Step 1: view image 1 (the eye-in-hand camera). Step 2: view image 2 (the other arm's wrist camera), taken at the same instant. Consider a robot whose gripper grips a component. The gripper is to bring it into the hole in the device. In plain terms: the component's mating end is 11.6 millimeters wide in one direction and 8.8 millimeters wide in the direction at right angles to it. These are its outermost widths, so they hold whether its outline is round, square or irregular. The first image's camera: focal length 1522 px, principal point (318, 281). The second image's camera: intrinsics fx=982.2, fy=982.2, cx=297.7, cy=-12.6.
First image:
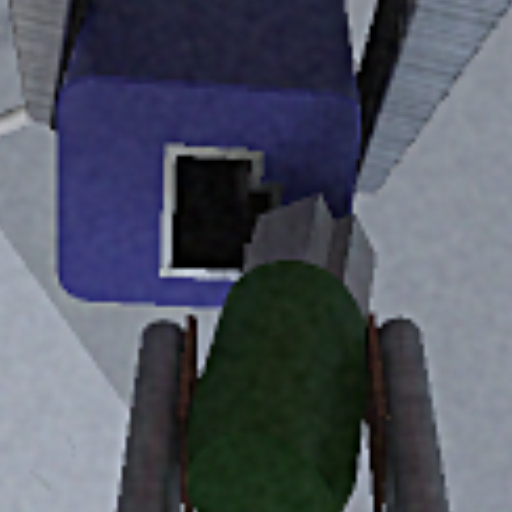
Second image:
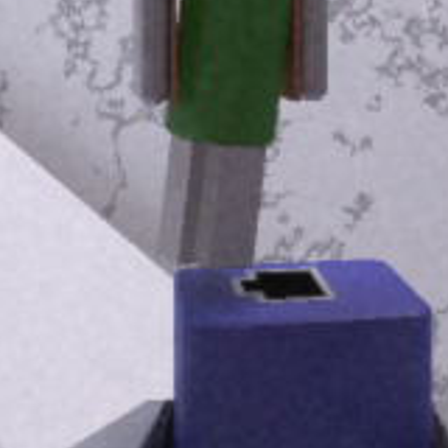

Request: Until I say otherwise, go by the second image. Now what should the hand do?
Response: Swing the component's back end 7.0° left, pivoting on its leading end. Turn it 29.8° clockwise, as seen from its back end. Shift the component 10.6 mm right and 0.6 mm closer to the camera. Then guide it straight in.
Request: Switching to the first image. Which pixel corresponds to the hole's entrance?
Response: (210, 214)
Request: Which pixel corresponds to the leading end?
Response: (314, 252)
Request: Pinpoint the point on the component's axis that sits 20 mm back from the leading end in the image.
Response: (291, 359)
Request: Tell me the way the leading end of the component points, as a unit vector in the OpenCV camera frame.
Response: [0.10, -0.48, 0.87]
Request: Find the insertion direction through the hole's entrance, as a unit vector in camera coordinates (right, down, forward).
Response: [-0.03, -0.48, 0.88]
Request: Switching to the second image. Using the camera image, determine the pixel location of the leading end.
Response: (204, 257)
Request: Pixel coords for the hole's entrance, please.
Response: (288, 284)
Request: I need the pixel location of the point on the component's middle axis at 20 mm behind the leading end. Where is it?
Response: (223, 98)
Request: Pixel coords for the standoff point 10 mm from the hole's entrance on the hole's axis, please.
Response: (288, 203)
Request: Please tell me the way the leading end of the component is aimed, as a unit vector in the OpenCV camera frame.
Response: [-0.12, 0.99, -0.05]
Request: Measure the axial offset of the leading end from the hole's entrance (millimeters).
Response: 3.3
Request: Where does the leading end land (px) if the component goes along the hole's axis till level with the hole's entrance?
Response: (204, 284)
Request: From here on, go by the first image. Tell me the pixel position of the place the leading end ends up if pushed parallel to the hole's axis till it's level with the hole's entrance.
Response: (314, 237)
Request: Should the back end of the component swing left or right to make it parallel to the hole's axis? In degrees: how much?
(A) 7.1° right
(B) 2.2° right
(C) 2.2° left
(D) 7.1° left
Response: A
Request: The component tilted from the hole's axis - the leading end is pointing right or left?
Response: right
